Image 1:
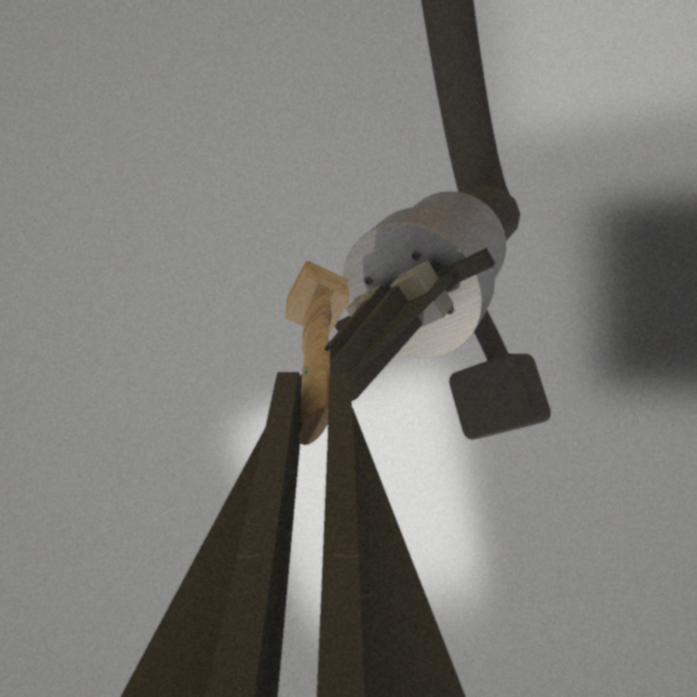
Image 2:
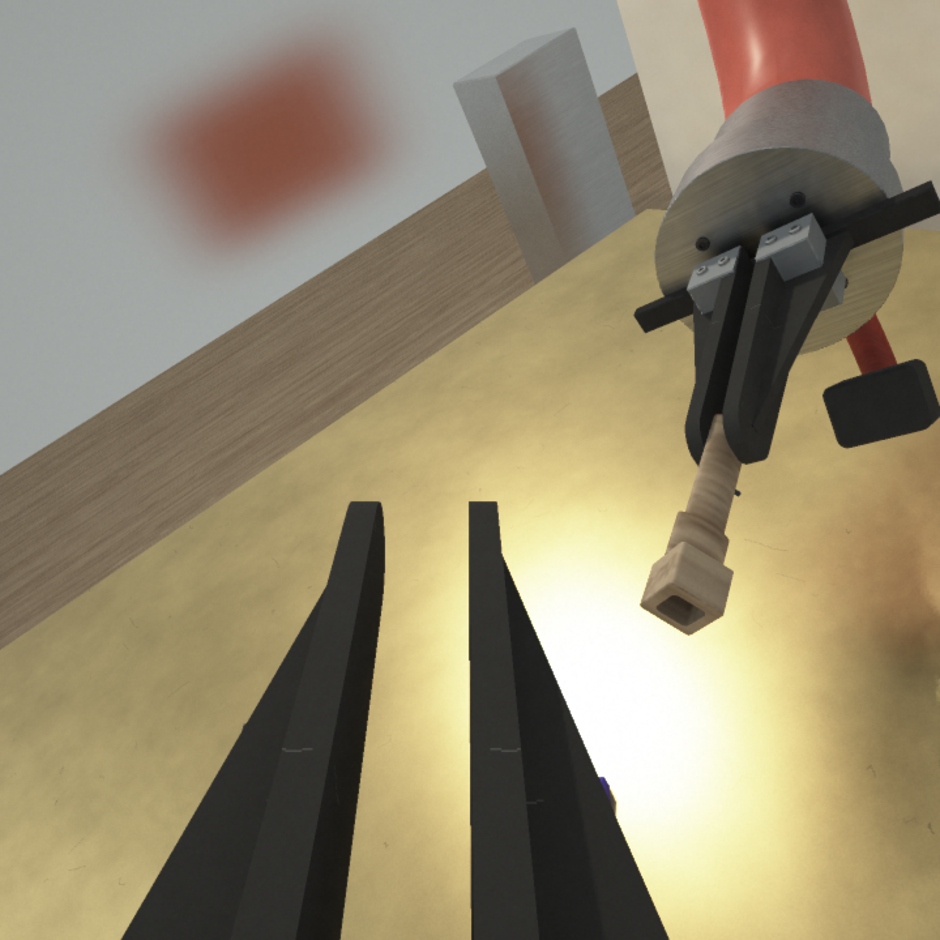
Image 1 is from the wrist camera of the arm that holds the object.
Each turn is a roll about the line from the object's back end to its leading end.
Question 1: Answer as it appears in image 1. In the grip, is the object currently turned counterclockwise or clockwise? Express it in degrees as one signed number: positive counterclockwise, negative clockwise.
-28

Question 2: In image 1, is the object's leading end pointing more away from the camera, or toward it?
away

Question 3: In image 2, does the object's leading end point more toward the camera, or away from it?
toward

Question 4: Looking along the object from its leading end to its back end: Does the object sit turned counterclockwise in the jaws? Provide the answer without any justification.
yes
